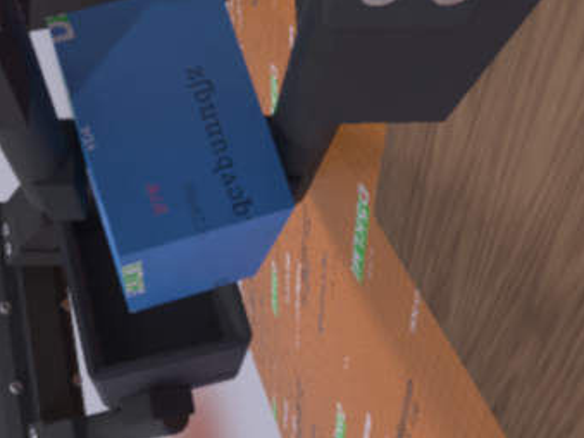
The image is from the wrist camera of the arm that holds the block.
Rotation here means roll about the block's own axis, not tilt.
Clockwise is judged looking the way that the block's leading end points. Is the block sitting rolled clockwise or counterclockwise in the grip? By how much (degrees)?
16° counterclockwise
